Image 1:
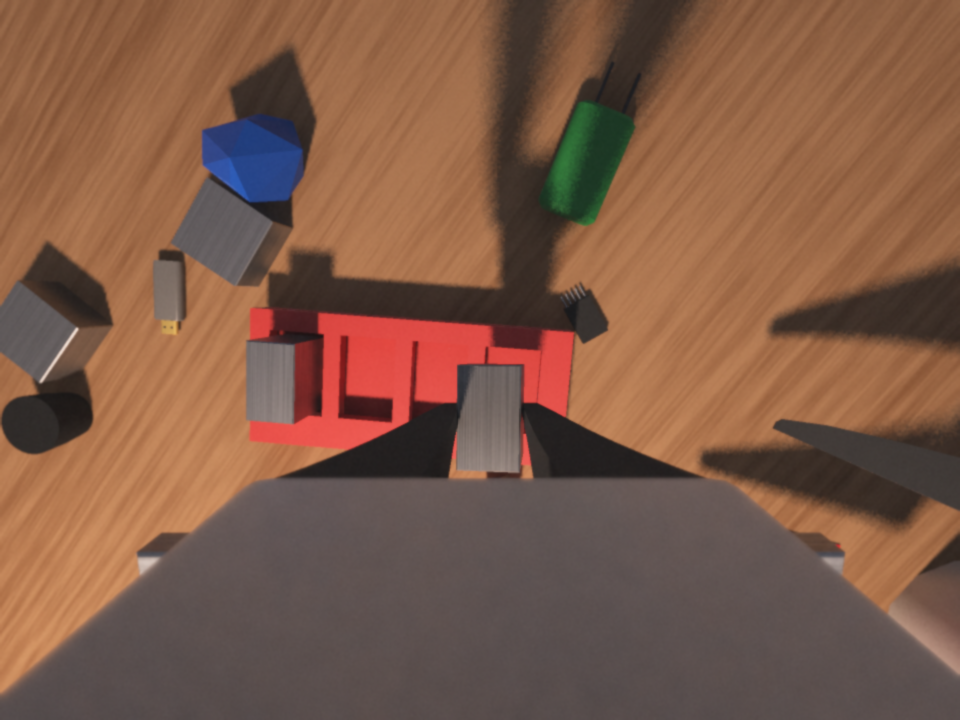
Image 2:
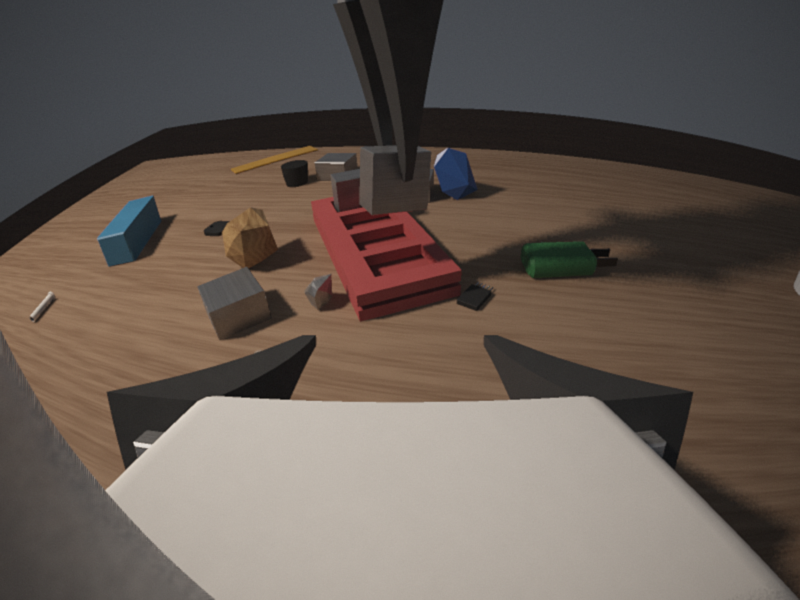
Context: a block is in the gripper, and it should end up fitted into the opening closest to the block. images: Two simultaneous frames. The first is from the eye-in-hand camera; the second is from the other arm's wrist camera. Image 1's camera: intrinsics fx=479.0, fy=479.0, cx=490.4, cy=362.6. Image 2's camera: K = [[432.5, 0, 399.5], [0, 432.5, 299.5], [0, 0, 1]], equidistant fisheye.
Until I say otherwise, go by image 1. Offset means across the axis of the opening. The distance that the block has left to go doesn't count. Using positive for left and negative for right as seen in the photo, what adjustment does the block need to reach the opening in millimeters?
-4.8 mm

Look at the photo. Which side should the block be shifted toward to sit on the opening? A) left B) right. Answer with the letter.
B

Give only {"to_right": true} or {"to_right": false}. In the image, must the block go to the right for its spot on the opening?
{"to_right": true}

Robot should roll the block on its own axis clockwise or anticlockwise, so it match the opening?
clockwise

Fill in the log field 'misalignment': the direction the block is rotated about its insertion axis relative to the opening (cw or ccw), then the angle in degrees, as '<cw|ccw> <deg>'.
ccw 4

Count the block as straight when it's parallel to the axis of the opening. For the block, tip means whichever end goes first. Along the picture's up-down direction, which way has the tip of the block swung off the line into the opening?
Downward

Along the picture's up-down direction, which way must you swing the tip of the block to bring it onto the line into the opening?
Upward

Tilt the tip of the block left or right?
Left

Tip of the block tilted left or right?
Right
